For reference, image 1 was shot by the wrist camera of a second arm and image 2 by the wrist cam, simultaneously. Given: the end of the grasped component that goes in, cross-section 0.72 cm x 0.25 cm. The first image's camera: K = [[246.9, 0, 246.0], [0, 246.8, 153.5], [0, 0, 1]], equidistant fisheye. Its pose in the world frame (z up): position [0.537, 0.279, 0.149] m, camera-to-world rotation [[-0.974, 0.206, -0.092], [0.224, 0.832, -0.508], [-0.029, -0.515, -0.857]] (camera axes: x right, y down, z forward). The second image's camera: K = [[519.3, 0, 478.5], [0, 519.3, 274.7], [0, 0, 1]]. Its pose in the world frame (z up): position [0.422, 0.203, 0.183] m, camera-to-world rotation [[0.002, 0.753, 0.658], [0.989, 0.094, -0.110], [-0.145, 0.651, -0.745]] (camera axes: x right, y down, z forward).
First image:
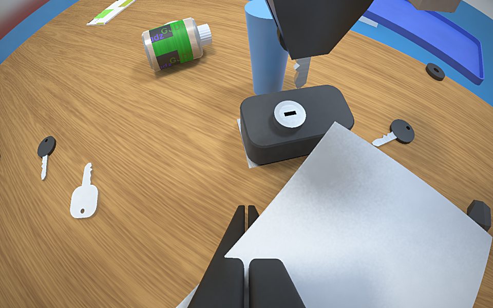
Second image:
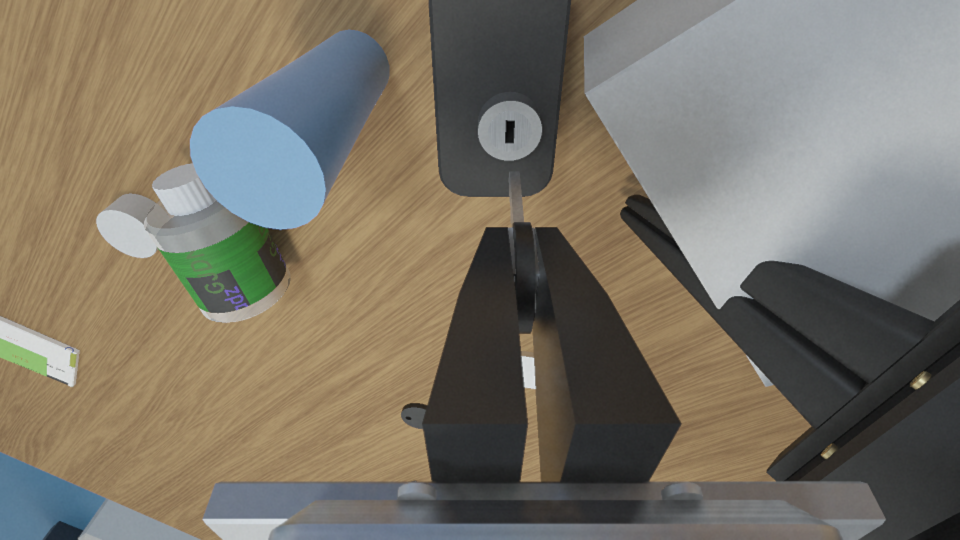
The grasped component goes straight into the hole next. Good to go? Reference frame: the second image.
Not yet. Swing the grasped component's back end 4.8° towards the camera, pivoting on its leading end. Then guide it straight in.
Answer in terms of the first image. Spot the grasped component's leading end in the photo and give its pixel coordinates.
[298, 86]
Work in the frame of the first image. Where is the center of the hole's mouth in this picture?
[290, 113]
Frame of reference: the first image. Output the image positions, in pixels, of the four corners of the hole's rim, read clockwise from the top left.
[283, 112], [295, 110], [296, 114], [285, 116]
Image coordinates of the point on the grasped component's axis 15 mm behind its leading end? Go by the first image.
[301, 67]
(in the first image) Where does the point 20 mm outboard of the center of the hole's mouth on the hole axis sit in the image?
[295, 93]
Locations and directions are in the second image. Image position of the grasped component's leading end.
[513, 176]
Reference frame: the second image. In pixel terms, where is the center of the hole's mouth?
[509, 131]
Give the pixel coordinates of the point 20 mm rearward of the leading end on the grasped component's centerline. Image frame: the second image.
[517, 225]
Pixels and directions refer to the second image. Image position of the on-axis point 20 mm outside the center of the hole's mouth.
[512, 164]
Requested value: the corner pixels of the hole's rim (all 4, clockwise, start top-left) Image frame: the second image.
[505, 120], [515, 120], [514, 143], [504, 143]
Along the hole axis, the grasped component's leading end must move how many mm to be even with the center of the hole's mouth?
26.2 mm
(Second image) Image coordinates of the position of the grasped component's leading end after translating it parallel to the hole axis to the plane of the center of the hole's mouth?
[509, 131]
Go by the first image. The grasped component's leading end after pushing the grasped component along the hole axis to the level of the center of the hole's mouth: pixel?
[290, 113]
